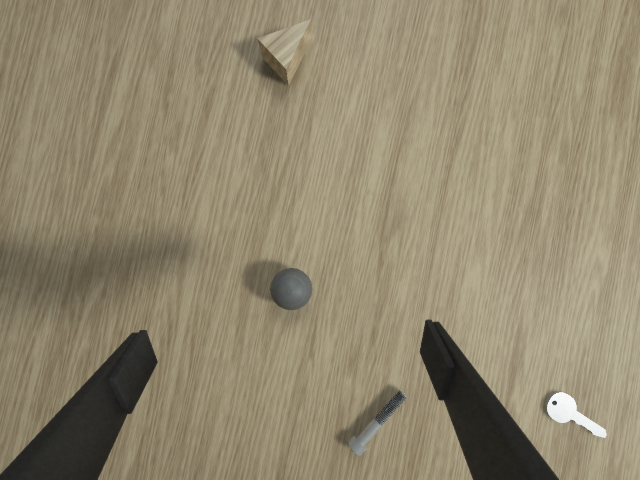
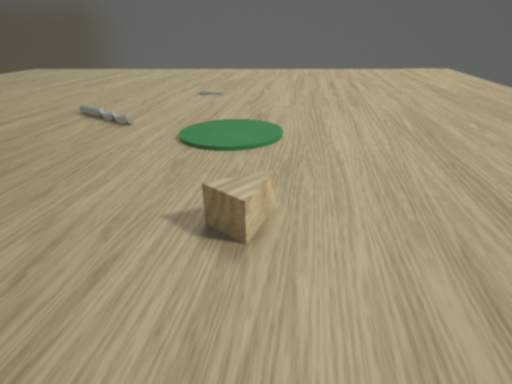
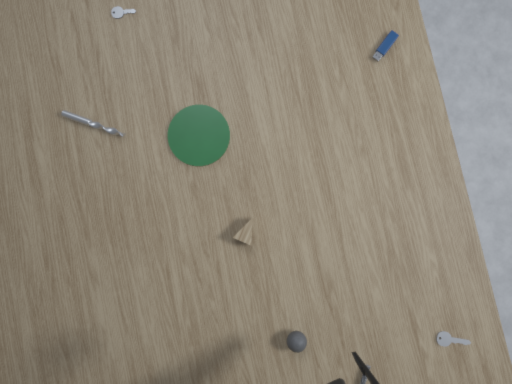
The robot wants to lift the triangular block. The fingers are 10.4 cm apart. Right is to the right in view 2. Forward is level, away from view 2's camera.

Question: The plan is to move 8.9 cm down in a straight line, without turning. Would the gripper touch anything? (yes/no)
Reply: no
